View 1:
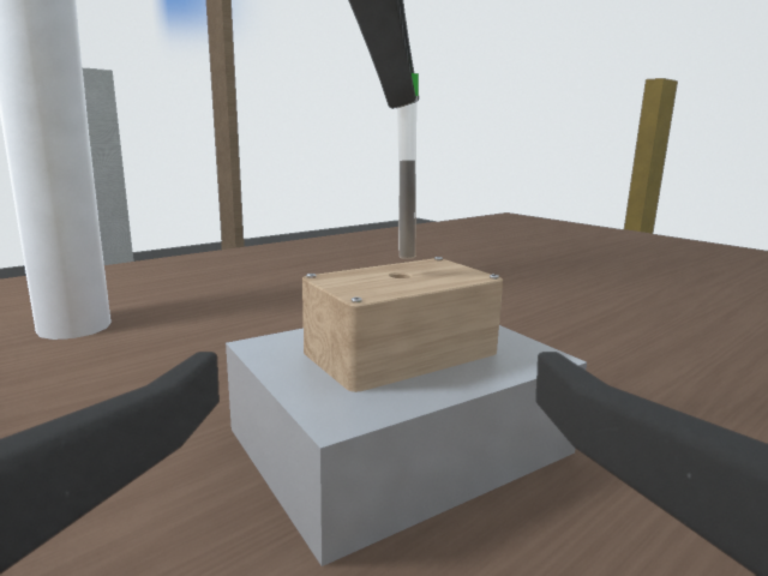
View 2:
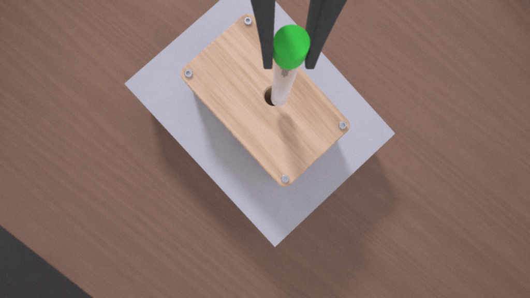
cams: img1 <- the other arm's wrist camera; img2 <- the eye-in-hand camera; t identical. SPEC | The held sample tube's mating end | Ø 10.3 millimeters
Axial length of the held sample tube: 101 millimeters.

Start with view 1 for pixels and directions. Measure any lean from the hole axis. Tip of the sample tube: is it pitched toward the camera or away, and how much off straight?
Away, 3°
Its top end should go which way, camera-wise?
Away from the camera.
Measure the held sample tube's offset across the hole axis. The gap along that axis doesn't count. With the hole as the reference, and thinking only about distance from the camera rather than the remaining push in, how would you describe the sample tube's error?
Further from the camera than the target
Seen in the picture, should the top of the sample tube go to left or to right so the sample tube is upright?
right
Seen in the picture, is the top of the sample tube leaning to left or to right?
left
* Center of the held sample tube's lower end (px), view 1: [407, 257]
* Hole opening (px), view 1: [400, 275]
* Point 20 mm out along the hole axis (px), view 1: [401, 242]
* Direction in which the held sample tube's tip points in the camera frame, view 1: [0.02, 0.95, 0.32]
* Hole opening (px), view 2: [273, 96]
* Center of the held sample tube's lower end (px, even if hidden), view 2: [279, 98]
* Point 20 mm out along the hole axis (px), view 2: [276, 90]
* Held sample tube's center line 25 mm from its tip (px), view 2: [280, 90]
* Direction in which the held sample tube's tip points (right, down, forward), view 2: [0.00, 0.05, 1.00]
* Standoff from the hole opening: 10.8 mm
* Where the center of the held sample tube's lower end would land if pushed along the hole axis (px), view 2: [277, 101]
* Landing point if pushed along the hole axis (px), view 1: [406, 274]
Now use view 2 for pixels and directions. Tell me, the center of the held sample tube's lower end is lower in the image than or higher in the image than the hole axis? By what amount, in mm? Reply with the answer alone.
3.2 mm lower
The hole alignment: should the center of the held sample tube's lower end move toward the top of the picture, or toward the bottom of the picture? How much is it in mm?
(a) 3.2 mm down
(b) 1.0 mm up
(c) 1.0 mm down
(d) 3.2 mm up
d
